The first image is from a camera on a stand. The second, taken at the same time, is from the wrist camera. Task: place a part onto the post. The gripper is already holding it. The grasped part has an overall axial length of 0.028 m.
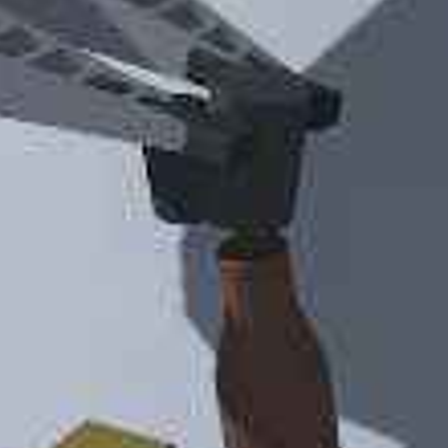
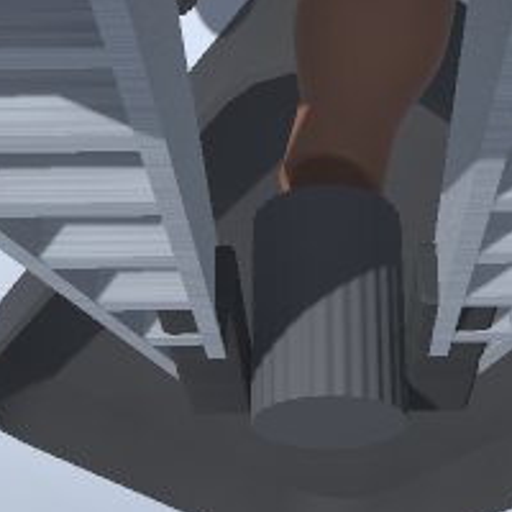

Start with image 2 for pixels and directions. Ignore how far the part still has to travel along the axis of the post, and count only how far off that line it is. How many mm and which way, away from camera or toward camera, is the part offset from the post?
1.6 mm toward the camera.

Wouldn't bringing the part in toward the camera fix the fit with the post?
No

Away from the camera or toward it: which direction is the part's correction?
Away from the camera.

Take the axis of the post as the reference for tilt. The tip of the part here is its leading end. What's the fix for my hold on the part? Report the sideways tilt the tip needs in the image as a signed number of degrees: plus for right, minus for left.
13.2°

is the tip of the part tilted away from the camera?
no

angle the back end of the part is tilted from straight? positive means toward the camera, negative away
-6.9°

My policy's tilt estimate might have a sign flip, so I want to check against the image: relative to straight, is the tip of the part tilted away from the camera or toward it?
The tip is tilted toward the camera.

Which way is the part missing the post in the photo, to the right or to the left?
It's missing it to the right.

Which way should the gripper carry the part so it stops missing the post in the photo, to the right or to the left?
It should carry it to the left.

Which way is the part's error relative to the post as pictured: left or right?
Right
